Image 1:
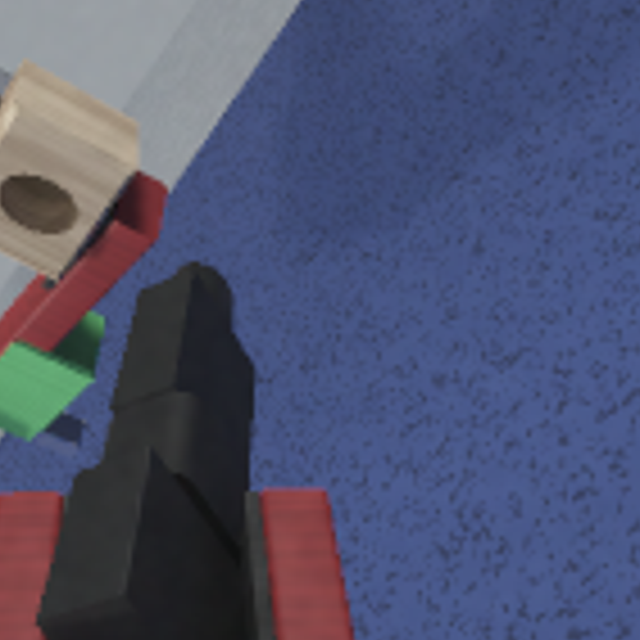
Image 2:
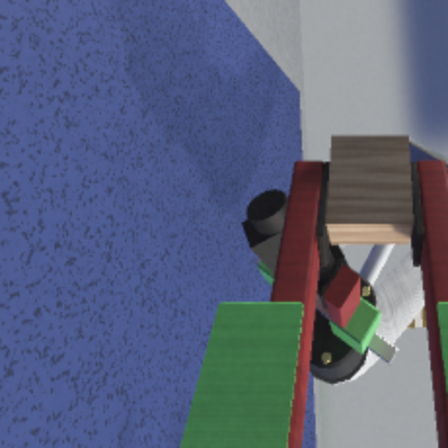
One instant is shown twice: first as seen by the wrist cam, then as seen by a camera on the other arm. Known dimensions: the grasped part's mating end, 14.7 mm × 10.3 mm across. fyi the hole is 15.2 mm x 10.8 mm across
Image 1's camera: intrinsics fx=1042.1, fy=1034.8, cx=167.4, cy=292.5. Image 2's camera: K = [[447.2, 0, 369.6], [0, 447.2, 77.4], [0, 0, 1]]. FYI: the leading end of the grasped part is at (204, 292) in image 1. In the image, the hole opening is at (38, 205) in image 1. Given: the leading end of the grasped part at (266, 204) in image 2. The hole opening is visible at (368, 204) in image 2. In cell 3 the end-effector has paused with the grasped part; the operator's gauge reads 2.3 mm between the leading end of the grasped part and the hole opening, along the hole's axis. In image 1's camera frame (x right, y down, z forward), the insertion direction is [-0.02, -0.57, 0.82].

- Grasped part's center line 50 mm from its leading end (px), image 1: (176, 480)
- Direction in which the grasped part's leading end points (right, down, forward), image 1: [0.11, -0.55, 0.83]
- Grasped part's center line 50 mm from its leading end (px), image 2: (302, 254)
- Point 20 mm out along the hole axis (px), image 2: (368, 224)
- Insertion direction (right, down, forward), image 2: [0.00, -0.60, -0.80]
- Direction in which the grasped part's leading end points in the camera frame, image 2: [-0.13, -0.63, -0.76]
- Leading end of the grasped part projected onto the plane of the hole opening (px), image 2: (264, 202)
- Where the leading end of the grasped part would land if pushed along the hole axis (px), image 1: (203, 285)
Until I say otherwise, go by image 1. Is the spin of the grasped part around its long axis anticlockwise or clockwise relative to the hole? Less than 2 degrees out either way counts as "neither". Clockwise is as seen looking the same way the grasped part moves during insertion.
Clockwise
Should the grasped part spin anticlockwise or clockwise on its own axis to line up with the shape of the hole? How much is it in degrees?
Anticlockwise, 28.1 degrees
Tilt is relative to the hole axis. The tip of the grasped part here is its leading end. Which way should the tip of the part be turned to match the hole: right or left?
Left
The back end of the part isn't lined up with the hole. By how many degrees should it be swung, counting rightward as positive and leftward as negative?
+7.7°
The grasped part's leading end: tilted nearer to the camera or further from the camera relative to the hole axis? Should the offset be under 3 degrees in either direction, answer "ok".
ok
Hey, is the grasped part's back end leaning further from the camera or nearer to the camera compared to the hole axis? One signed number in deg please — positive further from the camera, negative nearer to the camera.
-1.1
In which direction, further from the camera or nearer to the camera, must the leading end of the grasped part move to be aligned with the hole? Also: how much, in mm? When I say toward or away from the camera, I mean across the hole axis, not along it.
Nearer, 16.4 mm
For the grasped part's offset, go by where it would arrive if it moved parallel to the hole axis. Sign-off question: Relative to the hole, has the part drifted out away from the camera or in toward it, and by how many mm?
Out away from the camera, 16.4 mm
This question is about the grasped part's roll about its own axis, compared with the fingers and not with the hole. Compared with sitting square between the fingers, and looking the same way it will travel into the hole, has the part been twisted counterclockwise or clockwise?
counterclockwise
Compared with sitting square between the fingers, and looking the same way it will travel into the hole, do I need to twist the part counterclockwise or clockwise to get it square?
clockwise
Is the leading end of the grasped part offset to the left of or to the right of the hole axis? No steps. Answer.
Right
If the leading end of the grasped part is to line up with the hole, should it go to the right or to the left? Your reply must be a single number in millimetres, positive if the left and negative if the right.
30.2
